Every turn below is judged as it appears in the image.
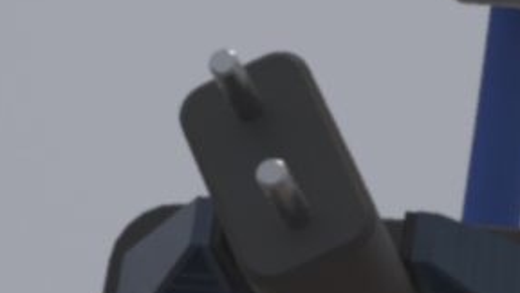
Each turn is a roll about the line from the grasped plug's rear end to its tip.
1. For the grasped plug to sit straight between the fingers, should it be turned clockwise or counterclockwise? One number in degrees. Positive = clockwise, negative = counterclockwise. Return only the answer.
31
